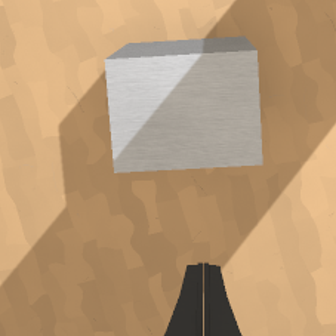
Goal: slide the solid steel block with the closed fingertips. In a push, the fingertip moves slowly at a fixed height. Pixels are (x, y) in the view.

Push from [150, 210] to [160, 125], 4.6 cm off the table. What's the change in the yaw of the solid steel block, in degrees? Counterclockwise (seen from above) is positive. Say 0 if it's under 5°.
-12

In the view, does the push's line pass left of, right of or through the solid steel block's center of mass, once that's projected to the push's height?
Left of it

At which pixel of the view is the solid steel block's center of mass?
[187, 96]

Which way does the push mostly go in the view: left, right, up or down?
up
